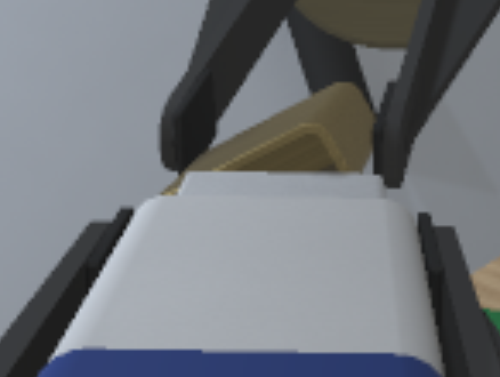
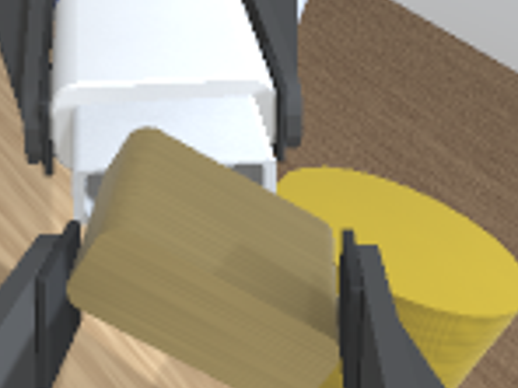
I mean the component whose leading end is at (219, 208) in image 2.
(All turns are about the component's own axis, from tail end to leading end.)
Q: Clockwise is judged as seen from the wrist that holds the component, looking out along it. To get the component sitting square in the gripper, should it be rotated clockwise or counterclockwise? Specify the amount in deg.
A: 30.8° counterclockwise
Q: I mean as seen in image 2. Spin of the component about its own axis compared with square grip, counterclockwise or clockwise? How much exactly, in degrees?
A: 30.8° clockwise
